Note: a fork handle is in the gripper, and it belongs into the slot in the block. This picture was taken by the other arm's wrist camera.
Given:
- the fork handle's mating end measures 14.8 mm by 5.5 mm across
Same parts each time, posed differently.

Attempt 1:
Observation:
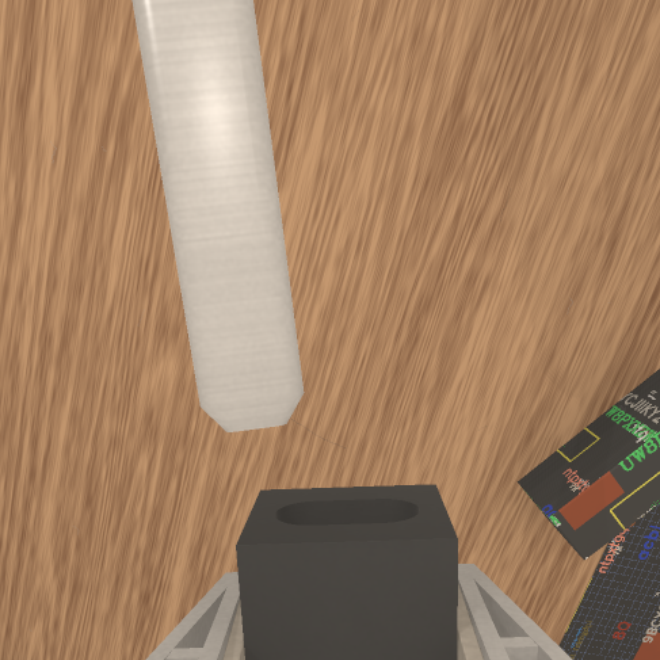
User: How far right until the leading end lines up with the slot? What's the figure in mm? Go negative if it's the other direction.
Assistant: +12.2
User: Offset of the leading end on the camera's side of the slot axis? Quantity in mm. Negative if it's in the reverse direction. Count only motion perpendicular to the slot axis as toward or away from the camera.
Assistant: -5.5
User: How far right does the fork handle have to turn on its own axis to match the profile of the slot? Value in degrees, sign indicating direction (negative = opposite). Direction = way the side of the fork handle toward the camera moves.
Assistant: -7
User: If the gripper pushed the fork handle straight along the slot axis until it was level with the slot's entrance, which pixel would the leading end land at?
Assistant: [262, 504]

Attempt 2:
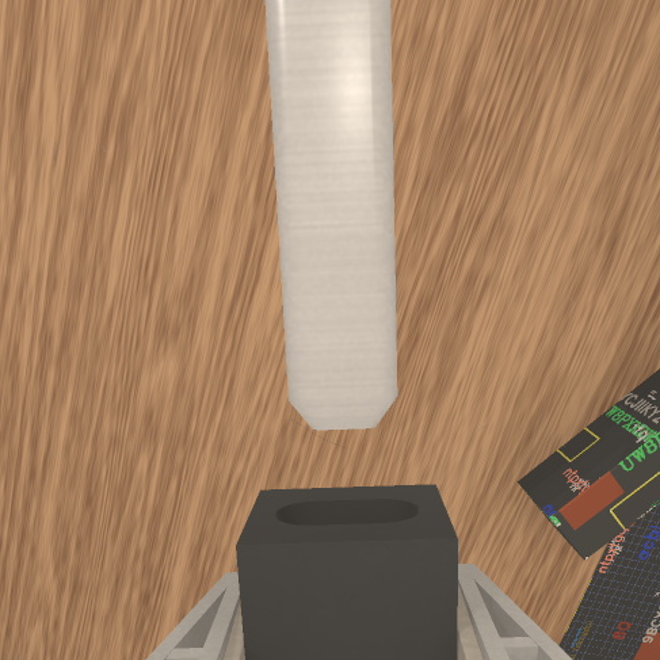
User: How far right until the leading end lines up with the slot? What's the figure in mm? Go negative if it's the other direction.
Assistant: 0.0
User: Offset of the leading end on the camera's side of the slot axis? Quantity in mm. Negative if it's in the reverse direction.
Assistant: 0.0
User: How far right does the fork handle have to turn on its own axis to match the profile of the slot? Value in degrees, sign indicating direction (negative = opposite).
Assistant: 0
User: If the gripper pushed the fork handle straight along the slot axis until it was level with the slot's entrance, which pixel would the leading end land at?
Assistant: [347, 511]

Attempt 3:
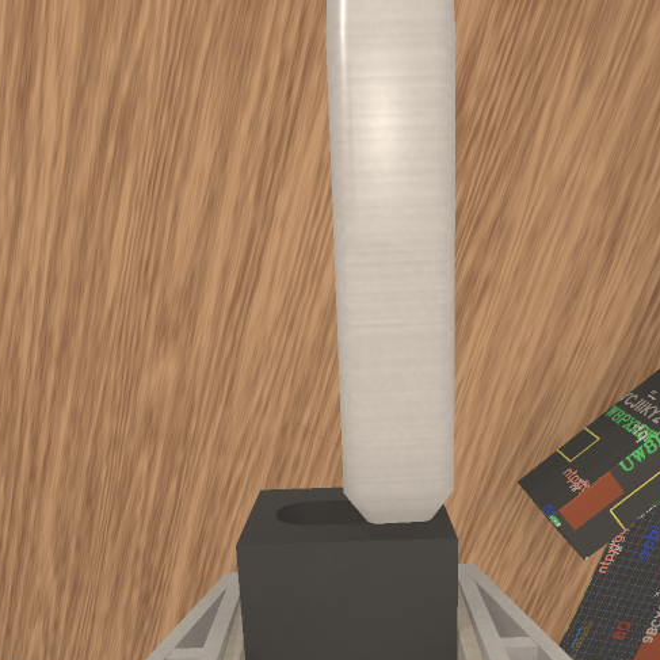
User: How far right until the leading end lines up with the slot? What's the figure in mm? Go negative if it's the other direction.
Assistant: -7.2
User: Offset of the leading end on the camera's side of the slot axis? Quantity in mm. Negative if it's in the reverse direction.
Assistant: +4.3
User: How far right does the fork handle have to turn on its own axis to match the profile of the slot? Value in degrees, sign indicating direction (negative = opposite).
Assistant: -3
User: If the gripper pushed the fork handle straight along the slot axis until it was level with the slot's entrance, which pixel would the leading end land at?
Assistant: [399, 519]
